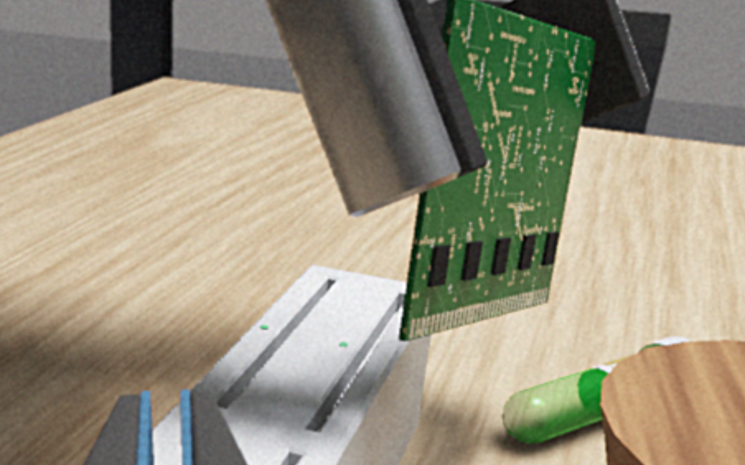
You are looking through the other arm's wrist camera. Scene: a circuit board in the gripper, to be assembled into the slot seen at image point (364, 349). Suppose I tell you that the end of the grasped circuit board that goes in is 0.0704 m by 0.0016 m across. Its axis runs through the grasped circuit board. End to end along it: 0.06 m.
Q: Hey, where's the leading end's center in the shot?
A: [482, 319]
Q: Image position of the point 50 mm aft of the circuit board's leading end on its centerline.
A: [523, 75]
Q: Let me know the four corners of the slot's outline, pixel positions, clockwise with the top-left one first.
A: [398, 290], [409, 292], [318, 429], [304, 426]
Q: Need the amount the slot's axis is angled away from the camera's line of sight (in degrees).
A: 64°
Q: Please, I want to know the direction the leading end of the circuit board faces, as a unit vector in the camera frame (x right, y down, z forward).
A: [-0.09, 0.96, 0.25]
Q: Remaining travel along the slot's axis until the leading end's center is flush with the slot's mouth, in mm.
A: 7.3 mm
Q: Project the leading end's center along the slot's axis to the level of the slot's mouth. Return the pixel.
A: [476, 350]
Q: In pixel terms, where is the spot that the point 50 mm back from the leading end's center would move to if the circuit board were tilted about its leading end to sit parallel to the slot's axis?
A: [526, 78]
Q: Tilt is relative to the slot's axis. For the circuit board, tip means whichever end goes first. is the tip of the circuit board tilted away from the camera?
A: no
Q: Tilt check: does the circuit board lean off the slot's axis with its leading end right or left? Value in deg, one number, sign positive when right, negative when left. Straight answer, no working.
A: 0
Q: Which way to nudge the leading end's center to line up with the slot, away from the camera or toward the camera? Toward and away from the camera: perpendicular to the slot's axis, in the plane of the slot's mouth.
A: toward
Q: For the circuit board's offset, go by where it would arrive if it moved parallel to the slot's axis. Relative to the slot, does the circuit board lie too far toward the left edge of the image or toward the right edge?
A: It lies too far toward the right edge.
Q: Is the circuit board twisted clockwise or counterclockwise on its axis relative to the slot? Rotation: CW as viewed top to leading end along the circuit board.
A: clockwise
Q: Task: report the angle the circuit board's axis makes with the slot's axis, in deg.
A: 13°
